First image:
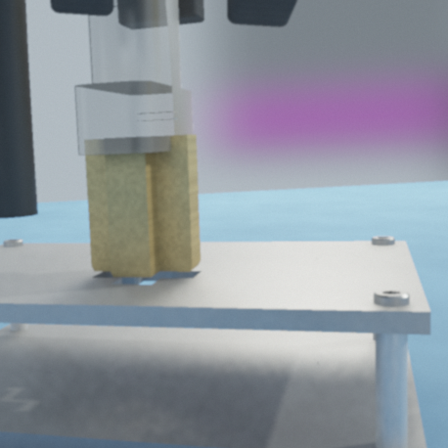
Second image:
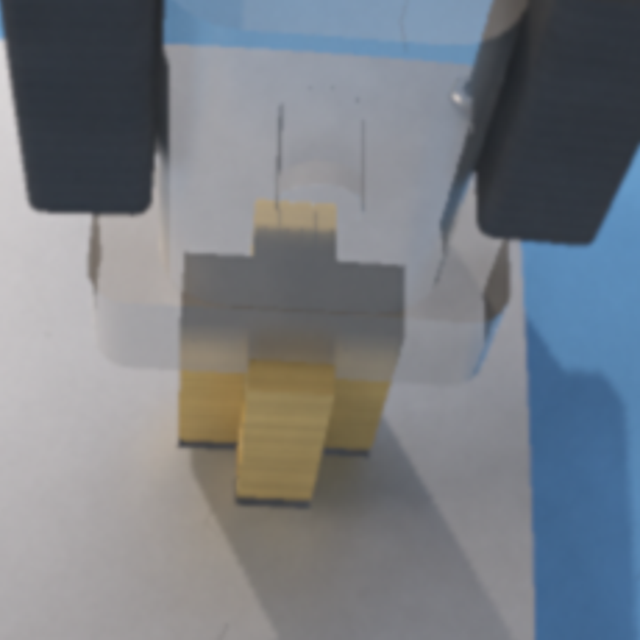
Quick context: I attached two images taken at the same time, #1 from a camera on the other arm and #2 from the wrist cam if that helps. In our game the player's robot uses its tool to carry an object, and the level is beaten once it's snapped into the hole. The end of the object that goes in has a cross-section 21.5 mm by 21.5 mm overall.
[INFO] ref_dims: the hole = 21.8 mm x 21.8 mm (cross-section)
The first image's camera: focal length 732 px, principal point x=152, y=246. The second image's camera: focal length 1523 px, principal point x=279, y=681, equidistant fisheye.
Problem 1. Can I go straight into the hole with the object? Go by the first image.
Yes. It's lined up and straight, so slide it straight in.
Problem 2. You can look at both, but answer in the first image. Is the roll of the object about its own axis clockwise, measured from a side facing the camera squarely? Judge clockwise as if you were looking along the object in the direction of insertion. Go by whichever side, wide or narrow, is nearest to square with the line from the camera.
Yes
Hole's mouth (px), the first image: x=146, y=274
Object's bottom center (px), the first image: x=146, y=268
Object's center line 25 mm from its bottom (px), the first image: x=141, y=147
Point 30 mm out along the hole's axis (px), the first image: x=140, y=129
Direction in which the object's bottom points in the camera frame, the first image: [0.05, 0.99, 0.14]
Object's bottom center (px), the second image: x=275, y=413
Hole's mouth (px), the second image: x=275, y=418
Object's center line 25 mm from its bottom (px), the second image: x=292, y=304
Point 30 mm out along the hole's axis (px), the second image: x=295, y=285
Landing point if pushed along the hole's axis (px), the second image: x=275, y=418
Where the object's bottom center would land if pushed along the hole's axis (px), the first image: x=147, y=274
